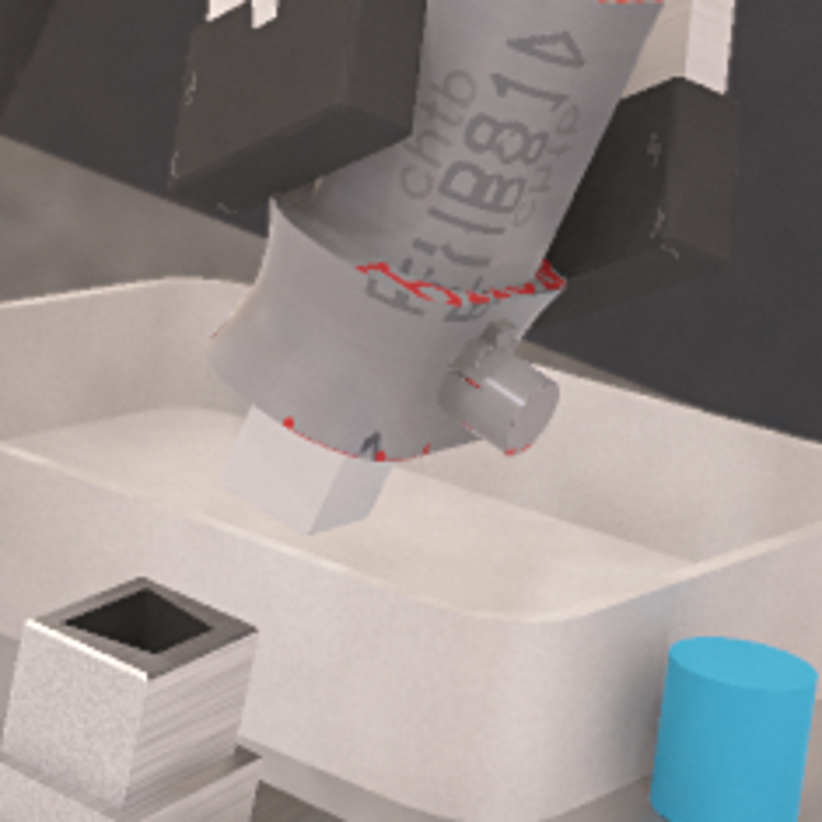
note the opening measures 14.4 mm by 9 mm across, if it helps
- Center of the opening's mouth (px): (144, 623)
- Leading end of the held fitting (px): (298, 501)
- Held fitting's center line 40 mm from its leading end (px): (487, 97)
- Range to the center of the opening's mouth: 25.2 cm
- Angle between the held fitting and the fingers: 44.4°
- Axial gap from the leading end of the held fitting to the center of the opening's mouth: 16.4 mm
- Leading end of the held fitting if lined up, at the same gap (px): (178, 454)

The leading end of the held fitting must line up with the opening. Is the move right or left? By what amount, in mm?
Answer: Left, 11.2 mm

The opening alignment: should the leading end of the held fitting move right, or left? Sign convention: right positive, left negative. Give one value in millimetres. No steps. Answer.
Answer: -11.2

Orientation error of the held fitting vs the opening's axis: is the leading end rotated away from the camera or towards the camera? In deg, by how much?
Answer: Away, 5.6°

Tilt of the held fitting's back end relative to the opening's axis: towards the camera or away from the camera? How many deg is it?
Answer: Towards, 5.6°

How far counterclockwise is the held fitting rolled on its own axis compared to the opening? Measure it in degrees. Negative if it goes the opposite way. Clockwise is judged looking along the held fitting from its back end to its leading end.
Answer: -3.6

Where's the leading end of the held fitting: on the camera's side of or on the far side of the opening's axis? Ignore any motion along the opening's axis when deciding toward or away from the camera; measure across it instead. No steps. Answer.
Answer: Camera's side

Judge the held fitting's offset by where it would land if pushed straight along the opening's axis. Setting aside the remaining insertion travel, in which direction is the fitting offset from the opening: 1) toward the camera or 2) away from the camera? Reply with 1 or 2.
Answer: 1

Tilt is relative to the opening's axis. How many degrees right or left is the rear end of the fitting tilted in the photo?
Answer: 11.8° right.

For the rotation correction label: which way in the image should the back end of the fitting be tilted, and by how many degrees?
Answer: Left, 11.8°
